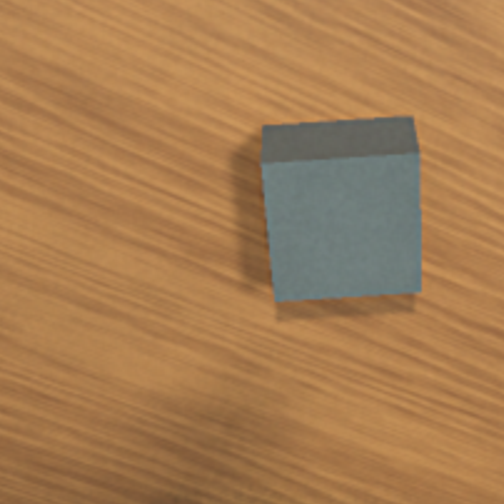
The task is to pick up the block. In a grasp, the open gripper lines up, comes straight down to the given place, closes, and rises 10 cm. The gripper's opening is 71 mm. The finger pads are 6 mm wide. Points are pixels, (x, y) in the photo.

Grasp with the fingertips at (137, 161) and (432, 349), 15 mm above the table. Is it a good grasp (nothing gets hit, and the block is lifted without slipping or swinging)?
No
